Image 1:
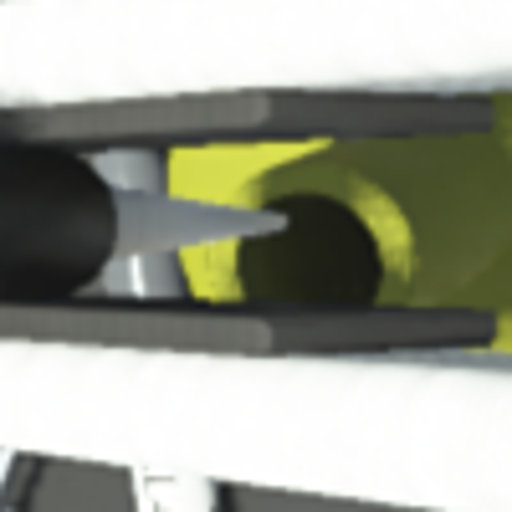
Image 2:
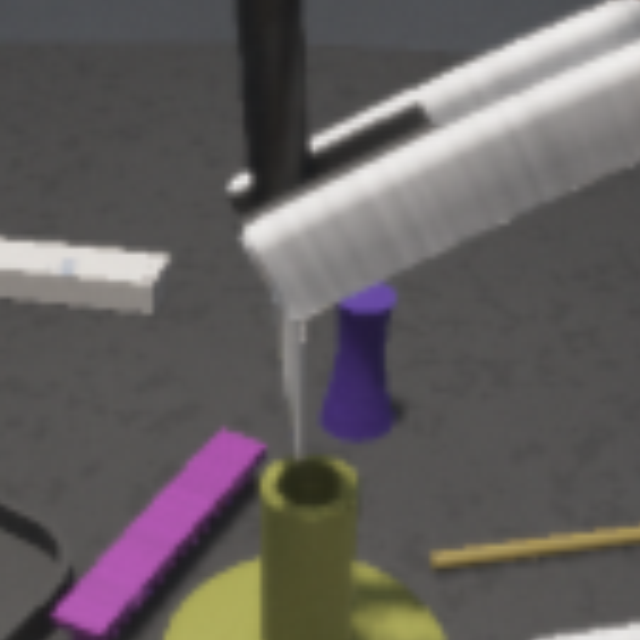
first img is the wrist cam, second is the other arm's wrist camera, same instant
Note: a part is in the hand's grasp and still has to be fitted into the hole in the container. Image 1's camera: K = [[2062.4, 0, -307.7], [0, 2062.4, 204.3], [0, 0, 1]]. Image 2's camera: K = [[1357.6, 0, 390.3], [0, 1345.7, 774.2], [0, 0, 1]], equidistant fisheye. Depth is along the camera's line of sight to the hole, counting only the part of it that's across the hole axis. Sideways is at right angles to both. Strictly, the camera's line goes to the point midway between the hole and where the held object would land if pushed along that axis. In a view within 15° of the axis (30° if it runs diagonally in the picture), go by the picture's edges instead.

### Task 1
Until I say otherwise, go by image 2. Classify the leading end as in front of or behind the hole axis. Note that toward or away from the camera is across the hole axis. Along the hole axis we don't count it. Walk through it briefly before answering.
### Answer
Image 2: leading end at x=300, y=458, hole at x=310, y=483
Image 1: leading end at x=279, y=222, hole at x=307, y=265
Let g be the gap along the axis, d the offset away from image 2's camera, and s the offset to the right in image 2
s ≈ -1.8 mm
In image 2 it looks 4.1 mm out along the axis: 0.75 g + 0.66 d = 4.1
In image 1 it looks 0.2 mm out along the axis: 0.33 g - 0.58 d - 0.74 s = 0.2
Solving: g = 2.5 mm, d = 3.4 mm
Final answer: Behind

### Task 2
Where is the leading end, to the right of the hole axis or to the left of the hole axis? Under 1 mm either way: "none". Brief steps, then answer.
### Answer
Leading end at x=300, y=458, hole at x=310, y=483
Gap along the axis ≈ 2.4 mm
Pushed straight in, it lands at x=299, y=469
Its miss has a component of 11.4 px to the left
Scale that way ≈ 6.17 px/mm
Offset = 11.4 / 6.17 = 1.8 mm
Final answer: Left

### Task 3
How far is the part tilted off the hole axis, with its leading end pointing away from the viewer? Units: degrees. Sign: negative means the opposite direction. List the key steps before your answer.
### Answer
Leading end at x=300, y=458
50 mm back along its center line: x=280, y=171
If it were straight, that would be at x=309, y=190
The difference has a component of 21.4 px away from the viewer
At about 3.27 px/mm, that's 21.4 / 3.27 = 6.5 mm
Its tail end leans asin(6.5 / 50) = 7° that way, so its leading end points toward the viewer
Final answer: -7
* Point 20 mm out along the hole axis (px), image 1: x=221, y=312
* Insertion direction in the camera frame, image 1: [0.54, -0.14, 0.83]
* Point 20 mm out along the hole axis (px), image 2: x=314, y=386
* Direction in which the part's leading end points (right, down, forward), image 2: [0.02, 0.69, 0.72]
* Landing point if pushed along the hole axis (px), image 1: x=289, y=217

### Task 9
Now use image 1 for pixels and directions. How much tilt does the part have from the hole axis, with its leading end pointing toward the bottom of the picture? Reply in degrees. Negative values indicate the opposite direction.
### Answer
9

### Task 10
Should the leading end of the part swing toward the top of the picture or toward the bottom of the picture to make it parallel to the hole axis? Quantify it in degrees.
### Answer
9° up
